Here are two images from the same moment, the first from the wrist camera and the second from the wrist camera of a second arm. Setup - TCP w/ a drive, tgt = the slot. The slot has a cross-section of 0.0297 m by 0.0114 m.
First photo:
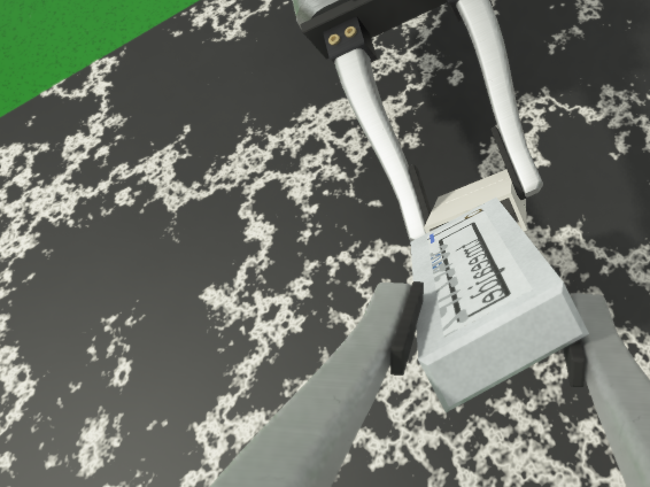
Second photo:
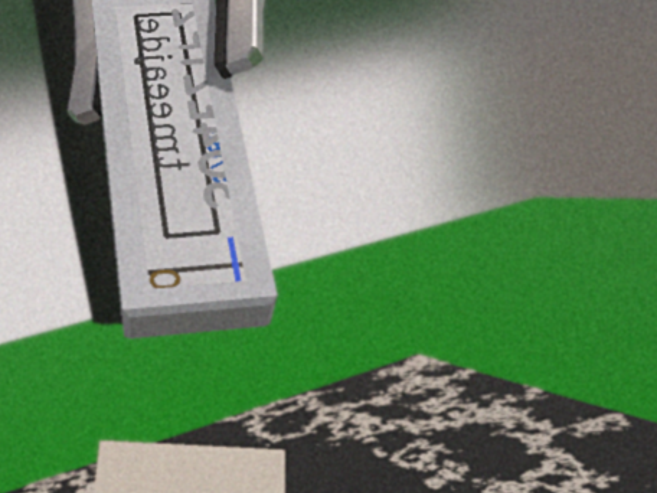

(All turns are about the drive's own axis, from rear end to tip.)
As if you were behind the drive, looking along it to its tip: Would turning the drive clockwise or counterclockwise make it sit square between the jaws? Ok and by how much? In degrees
29° clockwise

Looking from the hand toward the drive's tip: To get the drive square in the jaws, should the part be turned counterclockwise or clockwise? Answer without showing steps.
clockwise

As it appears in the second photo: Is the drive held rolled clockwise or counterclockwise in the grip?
clockwise
